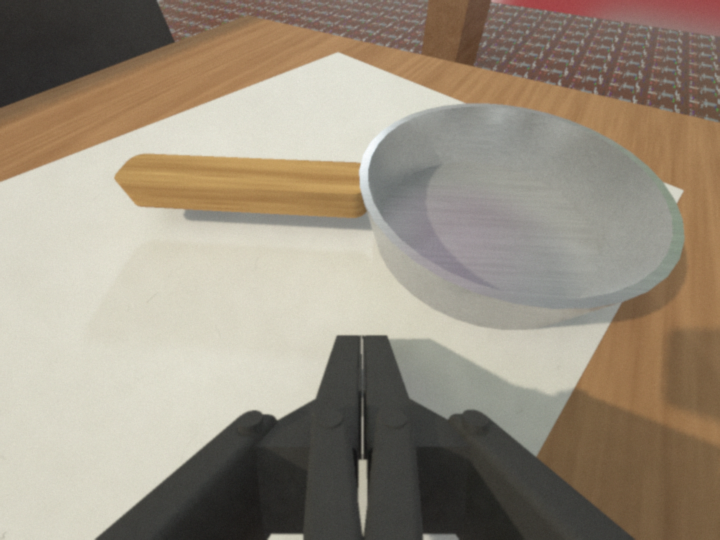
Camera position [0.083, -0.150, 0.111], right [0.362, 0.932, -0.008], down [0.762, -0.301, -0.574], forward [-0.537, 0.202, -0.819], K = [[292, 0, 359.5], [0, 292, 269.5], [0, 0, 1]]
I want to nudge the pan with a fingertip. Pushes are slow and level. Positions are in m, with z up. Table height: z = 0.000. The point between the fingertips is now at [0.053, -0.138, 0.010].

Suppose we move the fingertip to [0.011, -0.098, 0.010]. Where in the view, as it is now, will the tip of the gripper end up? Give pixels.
[410, 241]

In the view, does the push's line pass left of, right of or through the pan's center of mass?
Left of it

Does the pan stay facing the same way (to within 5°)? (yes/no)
no

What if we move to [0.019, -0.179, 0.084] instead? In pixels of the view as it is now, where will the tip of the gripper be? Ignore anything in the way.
[65, 131]

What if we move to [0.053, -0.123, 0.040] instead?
[414, 305]
